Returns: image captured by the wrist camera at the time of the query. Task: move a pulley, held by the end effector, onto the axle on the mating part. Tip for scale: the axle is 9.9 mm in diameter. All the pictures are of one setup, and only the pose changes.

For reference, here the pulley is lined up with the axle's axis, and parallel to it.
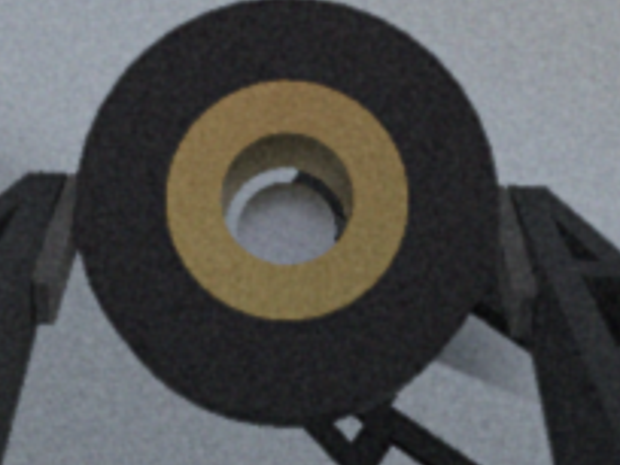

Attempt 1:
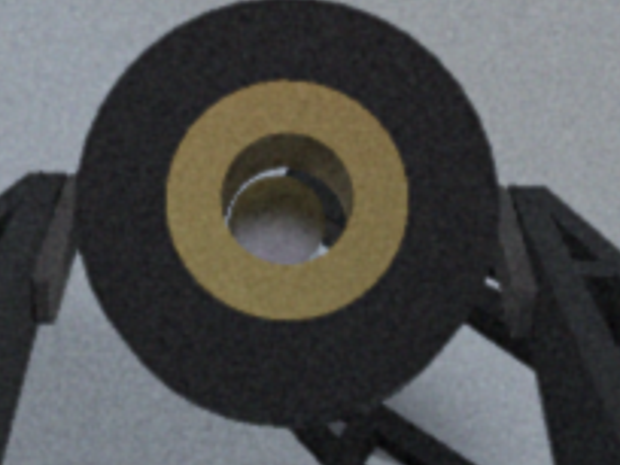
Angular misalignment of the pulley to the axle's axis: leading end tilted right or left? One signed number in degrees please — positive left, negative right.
-2
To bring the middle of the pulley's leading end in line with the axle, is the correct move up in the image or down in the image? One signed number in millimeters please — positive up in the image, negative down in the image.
1.2
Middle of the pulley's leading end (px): [286, 228]
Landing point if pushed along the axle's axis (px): [285, 233]

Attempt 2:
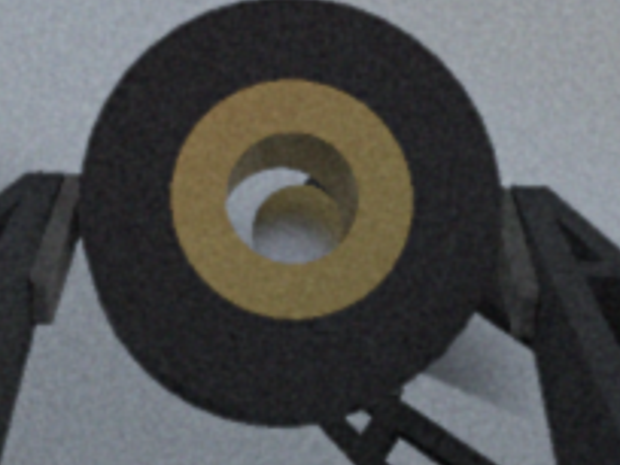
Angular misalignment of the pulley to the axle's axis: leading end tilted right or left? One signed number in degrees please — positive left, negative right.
4
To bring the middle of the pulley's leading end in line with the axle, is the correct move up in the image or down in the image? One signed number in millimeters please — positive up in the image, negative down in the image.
1.5
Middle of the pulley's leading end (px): [281, 228]
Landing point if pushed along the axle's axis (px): [281, 244]

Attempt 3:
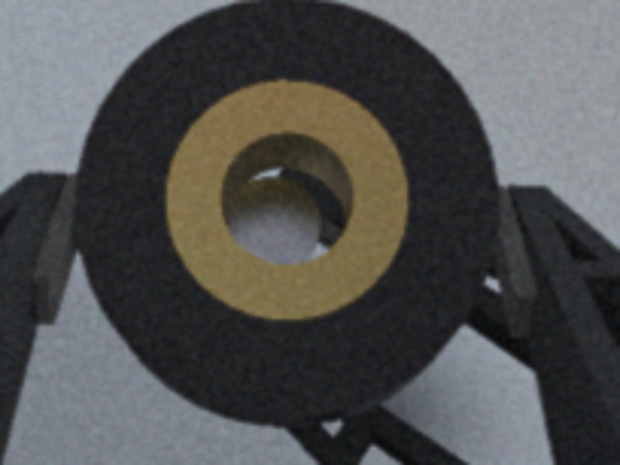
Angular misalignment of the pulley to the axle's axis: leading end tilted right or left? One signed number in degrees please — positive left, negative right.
-2
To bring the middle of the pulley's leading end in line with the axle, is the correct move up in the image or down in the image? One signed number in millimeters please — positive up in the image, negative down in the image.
0.9
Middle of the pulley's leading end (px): [286, 228]
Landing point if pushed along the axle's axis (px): [285, 232]

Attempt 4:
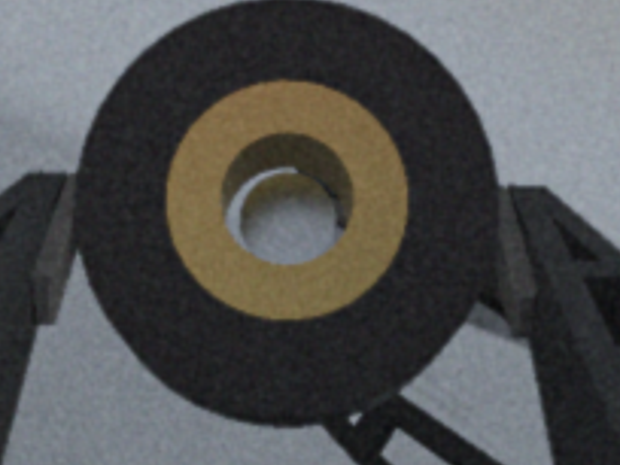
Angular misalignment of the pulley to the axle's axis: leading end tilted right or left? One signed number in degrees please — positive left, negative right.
2
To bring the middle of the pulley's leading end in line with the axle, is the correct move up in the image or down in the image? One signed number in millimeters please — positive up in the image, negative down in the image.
1.6
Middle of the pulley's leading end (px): [286, 228]
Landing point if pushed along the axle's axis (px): [287, 235]

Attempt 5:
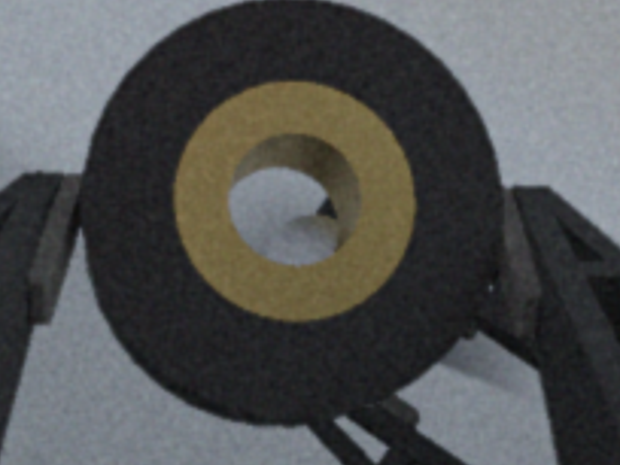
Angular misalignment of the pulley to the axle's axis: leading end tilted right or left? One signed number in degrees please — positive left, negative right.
6
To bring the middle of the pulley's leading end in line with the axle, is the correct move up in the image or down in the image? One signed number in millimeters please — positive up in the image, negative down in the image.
-2.0
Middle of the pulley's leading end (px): [278, 228]
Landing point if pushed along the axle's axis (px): [278, 242]
